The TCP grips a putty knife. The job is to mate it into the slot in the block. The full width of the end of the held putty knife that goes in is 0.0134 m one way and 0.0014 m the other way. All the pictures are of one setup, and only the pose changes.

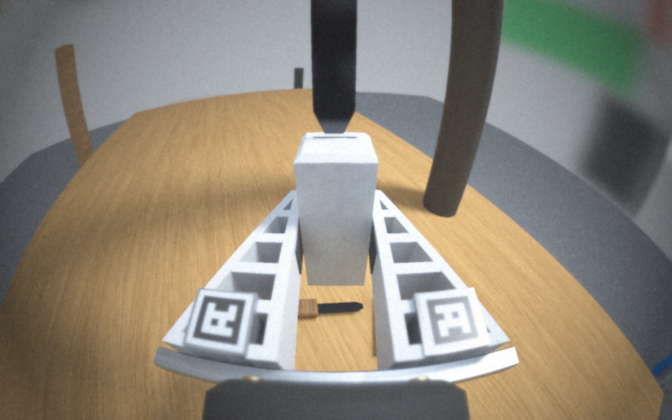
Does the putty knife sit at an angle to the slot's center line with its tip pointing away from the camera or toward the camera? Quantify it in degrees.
0.0°

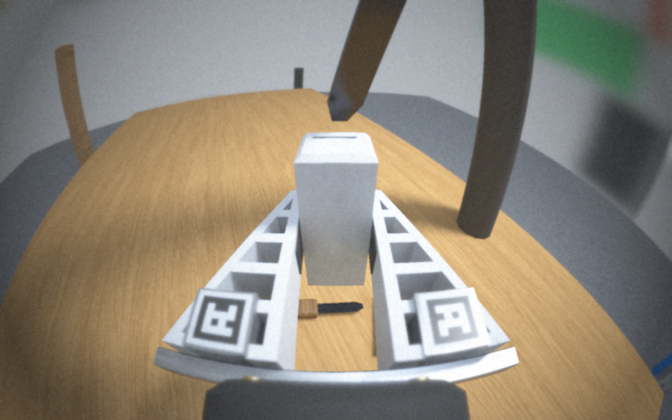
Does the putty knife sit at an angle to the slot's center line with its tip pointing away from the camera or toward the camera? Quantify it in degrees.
away, 19.8°

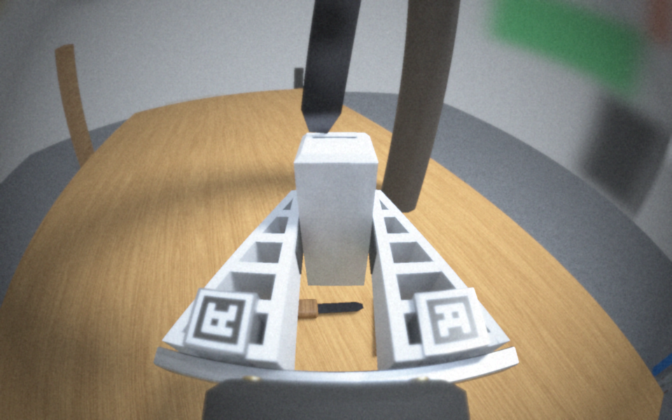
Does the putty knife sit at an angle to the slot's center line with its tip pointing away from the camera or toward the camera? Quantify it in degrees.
away, 1.6°

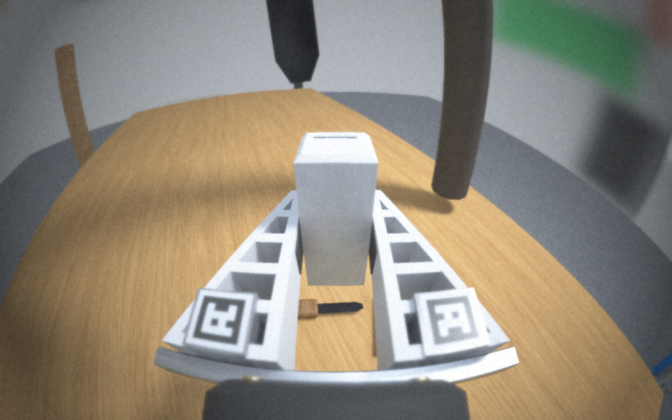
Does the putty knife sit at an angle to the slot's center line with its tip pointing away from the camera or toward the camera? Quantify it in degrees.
away, 0.6°

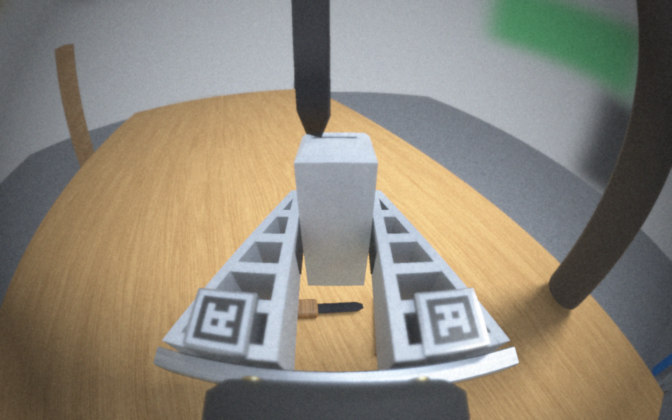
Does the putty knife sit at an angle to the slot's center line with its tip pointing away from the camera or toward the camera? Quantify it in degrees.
away, 1.4°

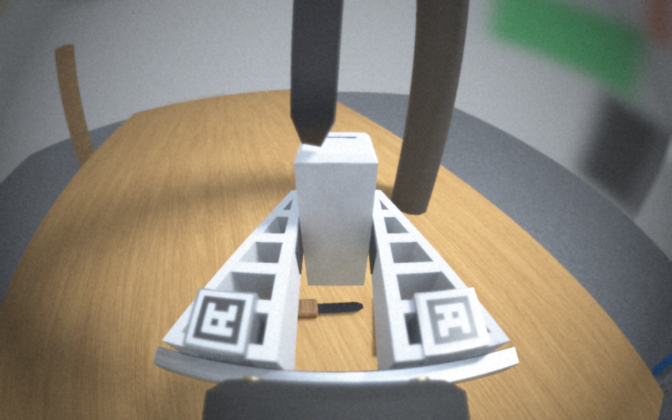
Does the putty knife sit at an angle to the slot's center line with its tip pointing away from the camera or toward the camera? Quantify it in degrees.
toward, 1.0°

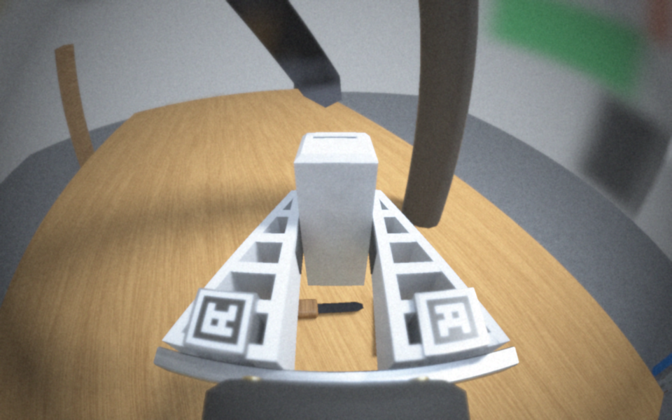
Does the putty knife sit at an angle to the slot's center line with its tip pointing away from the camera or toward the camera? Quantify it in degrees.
away, 19.5°

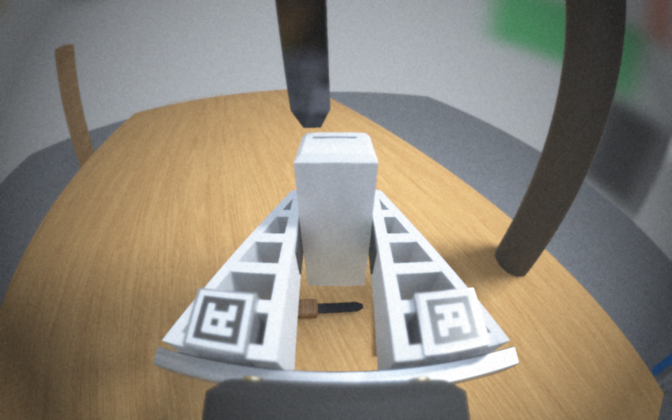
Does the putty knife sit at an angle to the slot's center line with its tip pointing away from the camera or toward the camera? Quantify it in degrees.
away, 18.7°
